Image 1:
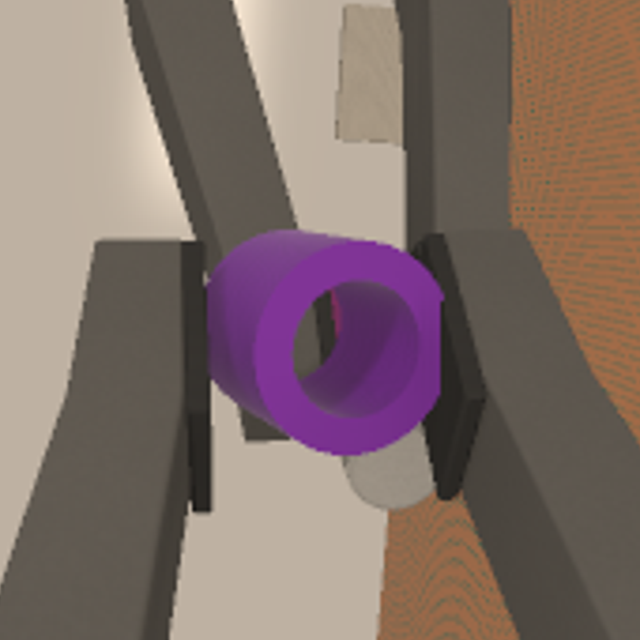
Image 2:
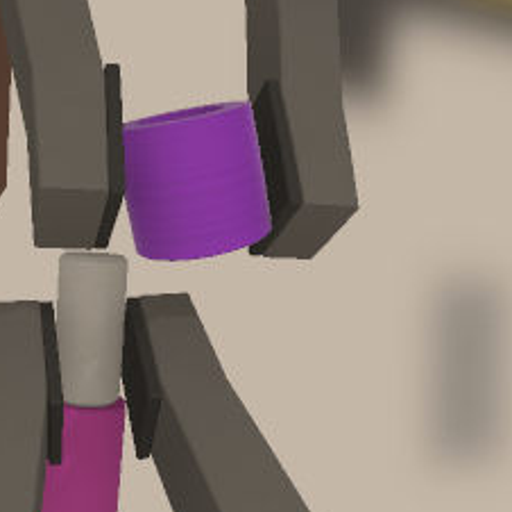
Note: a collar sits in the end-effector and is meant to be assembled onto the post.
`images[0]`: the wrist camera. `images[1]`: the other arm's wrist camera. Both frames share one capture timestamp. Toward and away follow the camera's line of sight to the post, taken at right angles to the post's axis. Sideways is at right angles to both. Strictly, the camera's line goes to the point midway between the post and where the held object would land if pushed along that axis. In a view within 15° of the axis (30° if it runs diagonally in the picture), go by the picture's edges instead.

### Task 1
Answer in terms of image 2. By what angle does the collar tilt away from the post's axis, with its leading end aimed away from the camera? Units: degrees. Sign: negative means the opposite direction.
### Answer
+12
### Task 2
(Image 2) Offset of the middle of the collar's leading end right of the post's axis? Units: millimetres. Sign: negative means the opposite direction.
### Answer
+19.5
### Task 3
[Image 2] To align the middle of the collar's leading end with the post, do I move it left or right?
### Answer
left
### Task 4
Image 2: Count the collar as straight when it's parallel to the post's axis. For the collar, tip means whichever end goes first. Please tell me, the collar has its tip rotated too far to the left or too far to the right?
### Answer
Too far to the right.
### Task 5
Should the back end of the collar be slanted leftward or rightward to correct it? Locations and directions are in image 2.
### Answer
It should be slanted rightward.
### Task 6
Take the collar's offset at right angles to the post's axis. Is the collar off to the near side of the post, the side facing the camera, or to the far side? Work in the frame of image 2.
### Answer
near
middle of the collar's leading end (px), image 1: [285, 323]
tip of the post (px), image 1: [397, 468]
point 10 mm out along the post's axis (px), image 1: [412, 501]
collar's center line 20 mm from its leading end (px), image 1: [355, 348]
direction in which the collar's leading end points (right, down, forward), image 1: [-0.38, 0.01, 0.92]
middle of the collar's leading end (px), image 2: [203, 237]
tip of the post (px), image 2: [94, 254]
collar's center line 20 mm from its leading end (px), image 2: [180, 118]
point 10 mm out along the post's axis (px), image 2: [96, 203]
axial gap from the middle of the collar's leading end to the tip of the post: 5.4 mm
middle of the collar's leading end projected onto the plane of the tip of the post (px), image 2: [201, 270]
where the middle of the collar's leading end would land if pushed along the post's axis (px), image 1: [281, 310]
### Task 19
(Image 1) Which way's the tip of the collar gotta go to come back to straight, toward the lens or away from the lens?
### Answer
Toward
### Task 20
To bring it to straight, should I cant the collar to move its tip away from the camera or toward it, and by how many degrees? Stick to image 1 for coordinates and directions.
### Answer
Tip toward the camera, 3°
